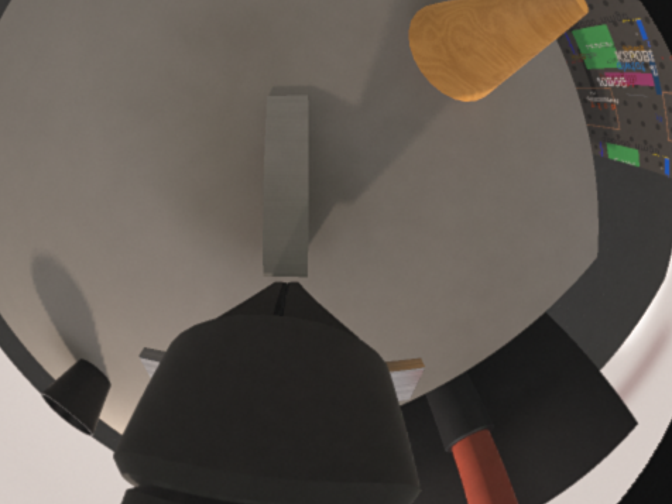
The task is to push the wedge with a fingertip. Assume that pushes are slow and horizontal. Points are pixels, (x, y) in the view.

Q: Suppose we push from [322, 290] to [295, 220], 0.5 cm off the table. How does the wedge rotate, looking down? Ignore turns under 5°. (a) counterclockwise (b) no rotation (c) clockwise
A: b
